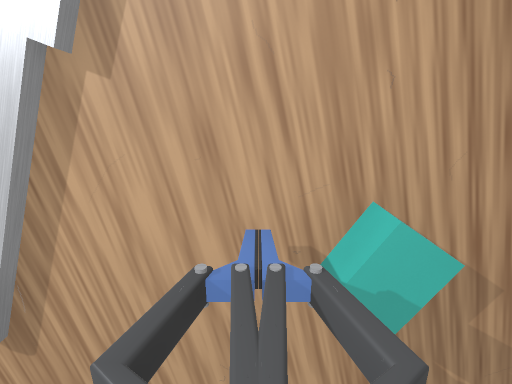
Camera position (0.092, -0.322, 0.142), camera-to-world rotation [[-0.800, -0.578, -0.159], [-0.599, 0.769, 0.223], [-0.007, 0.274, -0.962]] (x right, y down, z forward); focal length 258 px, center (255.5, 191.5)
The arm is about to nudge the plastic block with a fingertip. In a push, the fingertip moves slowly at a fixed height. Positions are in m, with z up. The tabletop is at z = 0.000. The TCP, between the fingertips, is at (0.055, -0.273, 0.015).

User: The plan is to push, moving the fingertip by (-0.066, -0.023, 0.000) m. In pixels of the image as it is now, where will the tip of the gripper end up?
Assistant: (377, 272)

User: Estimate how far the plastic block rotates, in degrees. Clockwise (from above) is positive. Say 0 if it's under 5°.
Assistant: -19

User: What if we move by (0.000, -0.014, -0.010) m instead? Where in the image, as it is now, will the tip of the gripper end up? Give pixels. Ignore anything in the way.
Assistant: (273, 211)
